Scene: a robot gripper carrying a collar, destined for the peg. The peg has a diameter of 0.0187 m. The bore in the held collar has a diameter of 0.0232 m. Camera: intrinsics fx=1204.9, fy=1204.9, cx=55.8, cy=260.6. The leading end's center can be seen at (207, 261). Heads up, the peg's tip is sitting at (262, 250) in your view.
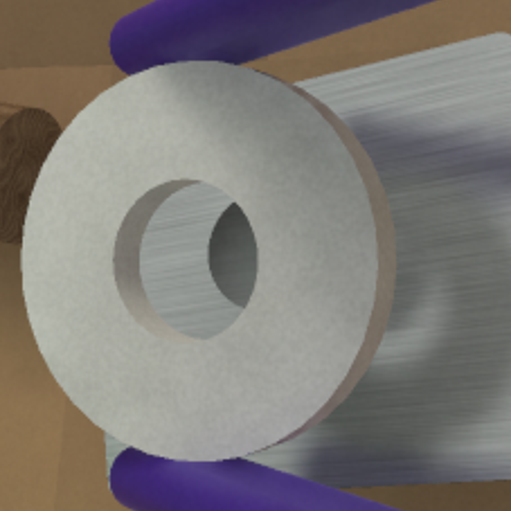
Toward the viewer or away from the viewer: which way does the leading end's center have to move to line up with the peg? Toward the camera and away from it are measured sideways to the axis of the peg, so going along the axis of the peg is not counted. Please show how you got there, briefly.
Leading end at (207, 261), peg at (262, 250)
Gap along the axis ≈ 11.6 mm
Pushed straight on, it lands at (242, 270)
Its miss has a component of 13.8 px away from the viewer
Scale that way ≈ 5.92 px/mm
Offset = 13.8 / 5.92 = 2.3 mm
Answer: toward
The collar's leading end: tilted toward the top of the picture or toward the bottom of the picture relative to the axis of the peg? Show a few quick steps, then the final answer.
Leading end at (207, 261)
10 mm back along its center line: (174, 261)
If it were straight, that would be at (174, 252)
The difference has a component of 8.6 px toward the bottom of the picture
At about 7.17 px/mm, that's 8.6 / 7.17 = 1.2 mm
Its tail end leans asin(1.2 / 10) = 7° that way, so its leading end points toward the top of the picture
Answer: up
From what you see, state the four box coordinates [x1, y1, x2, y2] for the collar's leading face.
[49, 69, 397, 454]
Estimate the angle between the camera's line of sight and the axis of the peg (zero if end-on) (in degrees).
26°
